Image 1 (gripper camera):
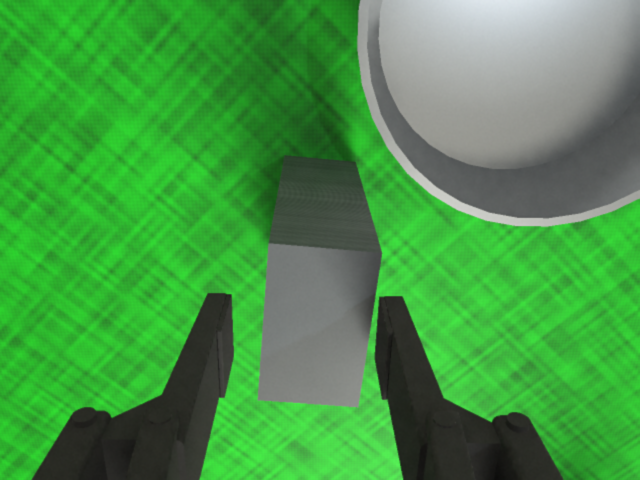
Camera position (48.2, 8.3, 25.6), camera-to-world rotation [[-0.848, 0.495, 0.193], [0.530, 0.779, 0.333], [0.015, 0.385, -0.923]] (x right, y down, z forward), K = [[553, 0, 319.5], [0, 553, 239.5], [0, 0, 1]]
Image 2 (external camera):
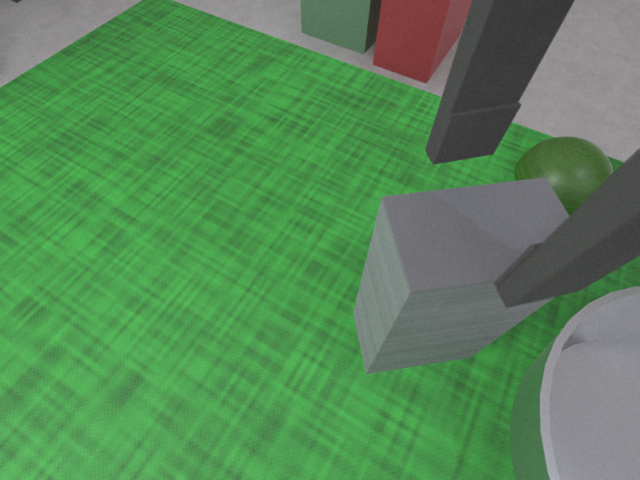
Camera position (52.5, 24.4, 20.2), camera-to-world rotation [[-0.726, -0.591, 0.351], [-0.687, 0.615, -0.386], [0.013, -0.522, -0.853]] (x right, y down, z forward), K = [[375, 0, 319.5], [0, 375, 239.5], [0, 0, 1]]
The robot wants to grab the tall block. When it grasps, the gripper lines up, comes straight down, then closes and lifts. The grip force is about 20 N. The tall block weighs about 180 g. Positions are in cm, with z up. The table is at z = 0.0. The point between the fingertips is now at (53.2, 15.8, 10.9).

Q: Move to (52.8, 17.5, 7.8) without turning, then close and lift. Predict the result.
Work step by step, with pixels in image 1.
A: Open fingertips: (279, 310) and (398, 312)
Their height above the table: 7.8 cm
Way in: a finger hits the tall block at (271, 383).
Answer: A finger hits the tall block on the way in.

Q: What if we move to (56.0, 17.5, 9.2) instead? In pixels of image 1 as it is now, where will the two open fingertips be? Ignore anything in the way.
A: (202, 371) and (326, 372)

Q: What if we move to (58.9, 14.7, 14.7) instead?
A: (4, 476) and (177, 478)
